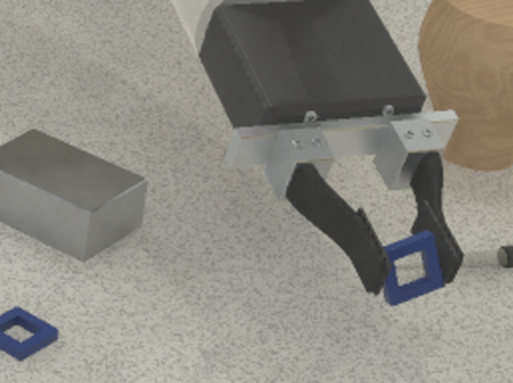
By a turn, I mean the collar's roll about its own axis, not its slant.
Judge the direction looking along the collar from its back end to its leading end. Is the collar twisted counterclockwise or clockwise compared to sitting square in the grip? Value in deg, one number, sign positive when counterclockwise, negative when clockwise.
-15

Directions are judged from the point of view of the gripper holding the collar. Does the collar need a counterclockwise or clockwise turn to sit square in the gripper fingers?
counterclockwise

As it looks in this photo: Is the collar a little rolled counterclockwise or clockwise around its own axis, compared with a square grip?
counterclockwise
